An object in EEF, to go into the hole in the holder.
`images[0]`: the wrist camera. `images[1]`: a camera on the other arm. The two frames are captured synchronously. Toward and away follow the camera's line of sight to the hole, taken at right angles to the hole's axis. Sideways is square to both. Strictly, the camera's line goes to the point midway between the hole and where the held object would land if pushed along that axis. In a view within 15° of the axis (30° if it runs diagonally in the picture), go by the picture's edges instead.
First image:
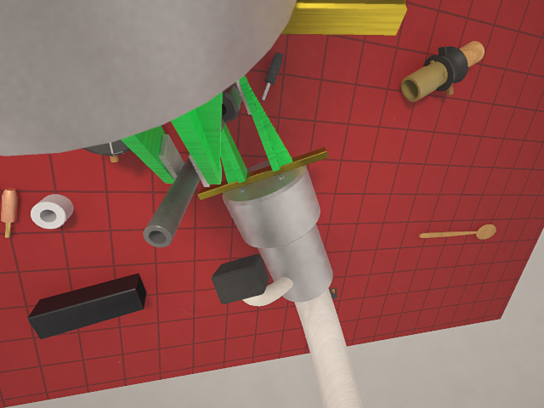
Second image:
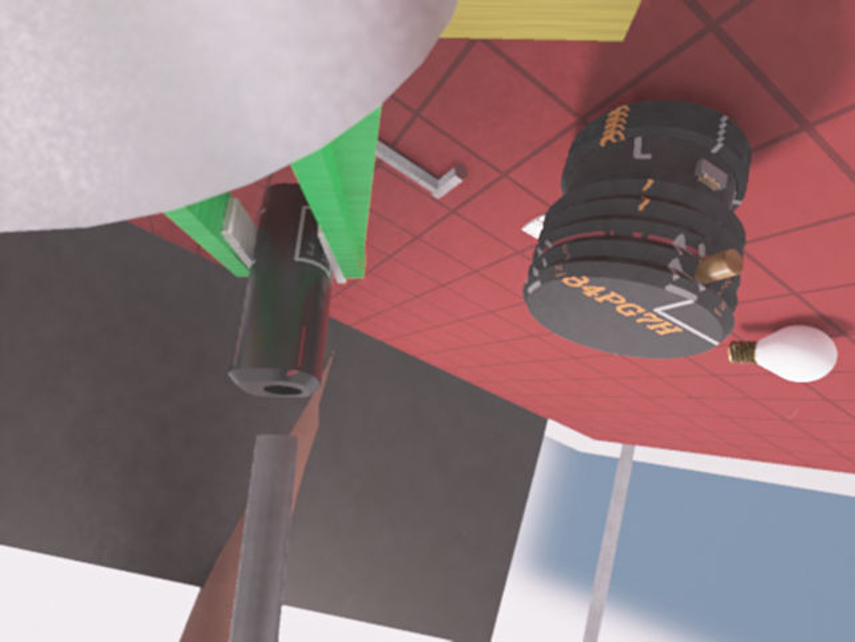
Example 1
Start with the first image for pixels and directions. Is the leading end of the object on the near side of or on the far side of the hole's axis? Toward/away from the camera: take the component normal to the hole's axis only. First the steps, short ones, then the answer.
The first image: tip at [217, 123], hole at [219, 109]
The second image: tip at [277, 437], hole at [283, 390]
Let g be the gap along the axis, d the offset away from the first image's camera, and s the offset to the right in the first image
s ≈ 2.5 mm
In the first image it looks 7.7 mm out along the axis: 0.3 g + 0.95 d - 0.02 s = 7.7
In the second image it looks 9.7 mm out along the axis: 0.97 g - 0.21 d - 0.13 s = 9.7
Solving: g = 11.3 mm, d = 4.6 mm
Final answer: Far side
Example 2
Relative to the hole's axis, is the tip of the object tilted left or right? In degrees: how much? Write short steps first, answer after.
Tip at [217, 123]
50 mm back along its center line: [199, 157]
If it were straight, that would be at [202, 157]
The difference has a component of 2.8 px left
At about 2.27 px/mm, that's 2.8 / 2.27 = 1.2 mm
Its tail end leans asin(1.2 / 50) = 1° that way, so its tip points right
Final answer: 1 degree right
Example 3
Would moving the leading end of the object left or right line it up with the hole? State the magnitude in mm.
2.5 mm left
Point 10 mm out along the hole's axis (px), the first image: [217, 114]
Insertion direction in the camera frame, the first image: [-0.02, -0.55, 0.83]
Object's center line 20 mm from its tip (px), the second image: [265, 545]
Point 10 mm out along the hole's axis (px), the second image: [276, 435]
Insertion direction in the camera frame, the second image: [0.01, -0.92, 0.40]
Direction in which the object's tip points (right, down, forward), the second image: [-0.01, -0.92, 0.39]
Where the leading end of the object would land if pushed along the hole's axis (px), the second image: [285, 384]
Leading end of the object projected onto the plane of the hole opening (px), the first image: [220, 118]
